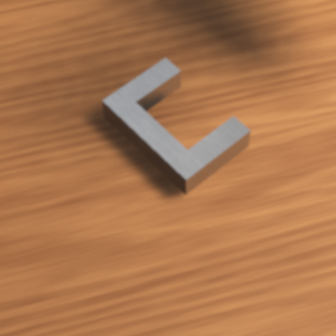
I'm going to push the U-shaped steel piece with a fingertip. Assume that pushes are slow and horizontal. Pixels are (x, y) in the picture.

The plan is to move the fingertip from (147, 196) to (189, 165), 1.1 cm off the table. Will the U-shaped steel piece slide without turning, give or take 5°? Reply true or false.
false
